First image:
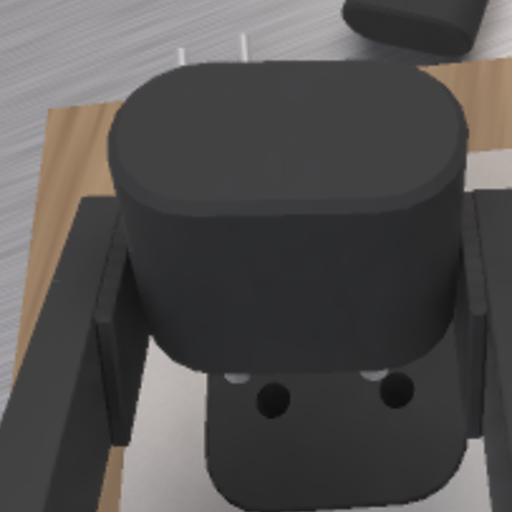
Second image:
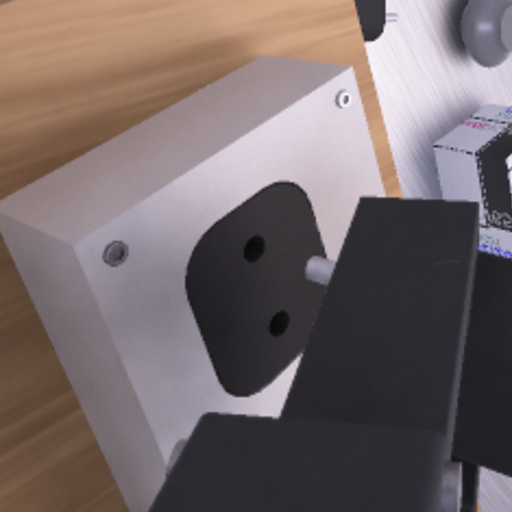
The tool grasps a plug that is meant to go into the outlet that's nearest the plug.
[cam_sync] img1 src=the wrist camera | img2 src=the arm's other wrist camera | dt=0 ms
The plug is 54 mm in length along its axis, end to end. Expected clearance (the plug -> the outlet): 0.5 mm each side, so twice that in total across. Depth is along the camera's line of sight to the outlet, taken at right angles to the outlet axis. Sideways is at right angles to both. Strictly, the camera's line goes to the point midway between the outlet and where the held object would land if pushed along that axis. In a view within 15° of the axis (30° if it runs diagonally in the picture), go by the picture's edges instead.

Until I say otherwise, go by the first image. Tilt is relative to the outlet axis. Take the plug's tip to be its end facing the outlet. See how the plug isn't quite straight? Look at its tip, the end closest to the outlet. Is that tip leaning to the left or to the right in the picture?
Left

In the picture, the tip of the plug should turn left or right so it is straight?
right

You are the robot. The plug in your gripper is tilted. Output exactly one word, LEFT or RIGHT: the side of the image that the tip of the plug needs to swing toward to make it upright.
RIGHT

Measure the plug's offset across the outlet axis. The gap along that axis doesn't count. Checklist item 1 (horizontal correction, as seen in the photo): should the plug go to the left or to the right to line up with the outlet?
Right

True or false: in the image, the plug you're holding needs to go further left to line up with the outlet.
False

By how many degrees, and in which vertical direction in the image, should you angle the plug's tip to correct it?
12° up

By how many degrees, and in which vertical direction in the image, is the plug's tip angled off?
12° down

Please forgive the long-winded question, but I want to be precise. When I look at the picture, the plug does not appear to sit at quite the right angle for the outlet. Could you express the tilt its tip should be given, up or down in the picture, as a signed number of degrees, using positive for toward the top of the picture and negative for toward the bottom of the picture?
+12°
